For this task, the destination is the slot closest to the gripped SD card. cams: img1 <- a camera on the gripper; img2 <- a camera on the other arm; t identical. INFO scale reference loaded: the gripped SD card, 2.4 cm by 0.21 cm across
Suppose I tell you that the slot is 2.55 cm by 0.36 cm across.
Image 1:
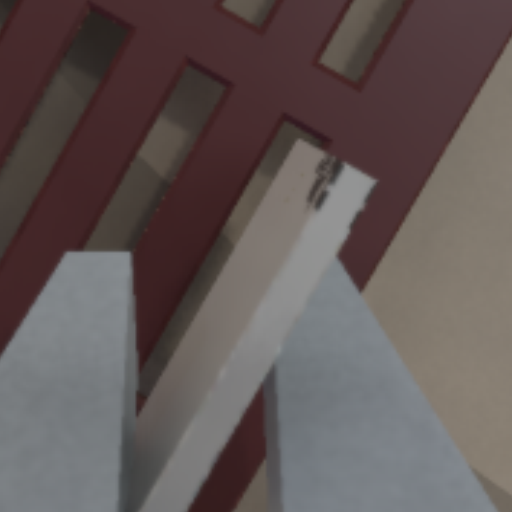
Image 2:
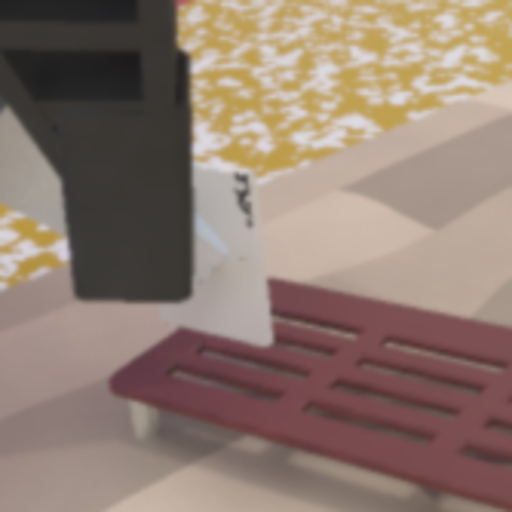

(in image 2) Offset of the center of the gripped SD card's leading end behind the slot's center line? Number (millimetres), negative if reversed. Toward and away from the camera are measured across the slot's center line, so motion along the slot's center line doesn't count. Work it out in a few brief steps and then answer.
Leading end at [215, 332], slot at [222, 381]
Gap along the axis ≈ 10.2 mm
Pushed straight in, it lands at [222, 381]
Its miss has a component of 0.0 px toward the viewer
Scale that way ≈ 2.63 px/mm
Offset = 0.0 / 2.63 = 0.0 mm
Answer: 0.0

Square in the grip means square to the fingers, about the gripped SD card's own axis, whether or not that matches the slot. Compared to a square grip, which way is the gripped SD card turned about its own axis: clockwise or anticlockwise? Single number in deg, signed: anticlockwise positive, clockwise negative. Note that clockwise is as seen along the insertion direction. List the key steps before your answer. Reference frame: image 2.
Across its leading end, its midline runs from [164, 319] to [269, 345]
Square in the fingers, that would run from [150, 334] to [281, 329]
So it's rolled about 30° clockwise
Answer: -30

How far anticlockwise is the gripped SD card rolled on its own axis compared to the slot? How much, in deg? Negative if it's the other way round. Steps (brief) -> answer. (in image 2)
Across its leading end, its midline runs from [164, 319] to [269, 345]
Matched to the slot, that would run from [164, 319] to [269, 345]
So it's rolled about 0°
Answer: 0
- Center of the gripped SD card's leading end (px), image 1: [228, 286]
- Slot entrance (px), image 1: [225, 268]
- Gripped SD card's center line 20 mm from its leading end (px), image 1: [235, 334]
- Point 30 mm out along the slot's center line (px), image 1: [235, 334]
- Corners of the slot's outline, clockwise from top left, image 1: [285, 120], [324, 142], [167, 413], [129, 392]
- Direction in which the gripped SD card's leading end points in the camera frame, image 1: [0.01, -0.08, 1.00]
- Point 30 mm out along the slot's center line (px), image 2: [202, 230]
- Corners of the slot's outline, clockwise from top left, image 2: [162, 371], [174, 362], [284, 392], [272, 401]
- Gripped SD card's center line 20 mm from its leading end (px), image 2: [202, 229]
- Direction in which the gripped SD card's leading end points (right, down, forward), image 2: [0.10, 0.86, 0.51]
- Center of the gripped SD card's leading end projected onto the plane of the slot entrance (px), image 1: [225, 268]
